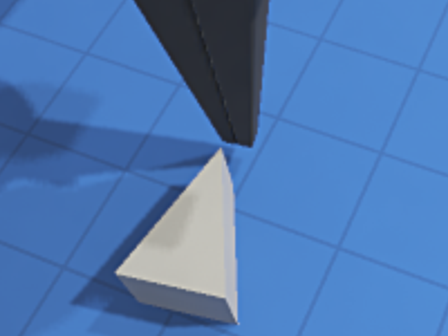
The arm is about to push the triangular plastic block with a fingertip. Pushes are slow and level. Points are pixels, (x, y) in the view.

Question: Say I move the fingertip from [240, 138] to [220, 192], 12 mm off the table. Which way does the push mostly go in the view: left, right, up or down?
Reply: down

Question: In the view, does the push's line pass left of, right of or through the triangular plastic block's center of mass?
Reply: Through it

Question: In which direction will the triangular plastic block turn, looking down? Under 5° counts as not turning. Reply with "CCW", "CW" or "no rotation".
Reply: no rotation
